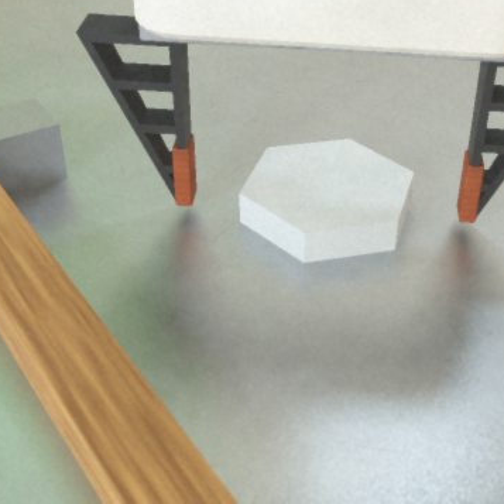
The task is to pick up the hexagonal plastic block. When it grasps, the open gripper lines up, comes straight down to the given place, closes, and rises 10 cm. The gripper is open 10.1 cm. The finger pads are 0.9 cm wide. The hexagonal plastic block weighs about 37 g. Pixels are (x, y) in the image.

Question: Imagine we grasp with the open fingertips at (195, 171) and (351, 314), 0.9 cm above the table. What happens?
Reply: A finger catches its edge, and pushes it aside.
